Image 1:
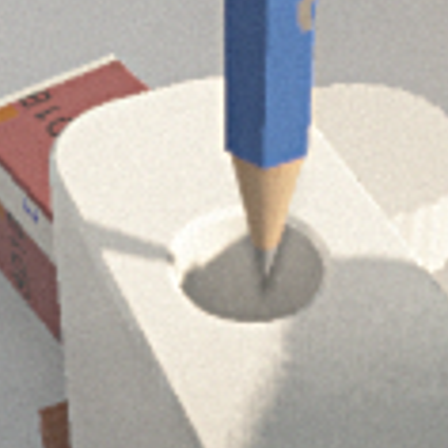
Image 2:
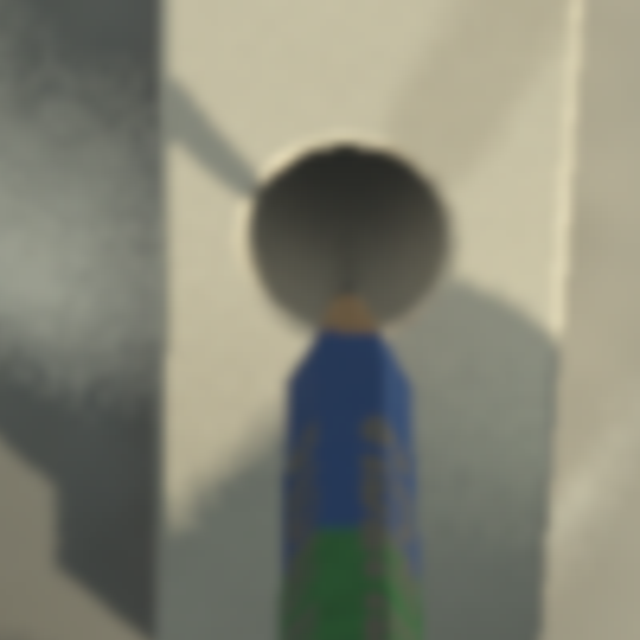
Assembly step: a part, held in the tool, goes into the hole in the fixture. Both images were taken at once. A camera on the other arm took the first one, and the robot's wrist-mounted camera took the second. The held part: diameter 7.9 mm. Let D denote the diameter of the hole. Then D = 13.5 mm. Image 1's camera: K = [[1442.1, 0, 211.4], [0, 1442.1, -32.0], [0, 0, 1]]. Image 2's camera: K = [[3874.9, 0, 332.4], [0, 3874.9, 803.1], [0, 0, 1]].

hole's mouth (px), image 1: (249, 261)
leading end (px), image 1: (264, 271)
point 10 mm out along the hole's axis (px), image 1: (250, 176)
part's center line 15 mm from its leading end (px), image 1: (267, 138)
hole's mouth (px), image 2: (346, 242)
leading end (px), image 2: (347, 288)
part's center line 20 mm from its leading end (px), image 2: (348, 414)
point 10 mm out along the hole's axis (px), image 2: (347, 301)
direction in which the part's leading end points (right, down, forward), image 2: [0.00, -0.50, 0.86]
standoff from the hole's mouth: 1.2 mm
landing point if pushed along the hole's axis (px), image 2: (347, 281)
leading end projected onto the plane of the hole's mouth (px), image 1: (263, 281)
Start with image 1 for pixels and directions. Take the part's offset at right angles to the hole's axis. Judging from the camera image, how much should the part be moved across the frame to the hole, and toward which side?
1.3 mm toward the left
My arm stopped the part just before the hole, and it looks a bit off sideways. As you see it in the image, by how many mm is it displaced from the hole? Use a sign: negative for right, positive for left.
-1.3 mm
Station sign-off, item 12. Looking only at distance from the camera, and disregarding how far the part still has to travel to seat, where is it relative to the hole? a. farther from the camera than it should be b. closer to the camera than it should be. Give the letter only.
b
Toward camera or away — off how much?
2.4 mm toward the camera.
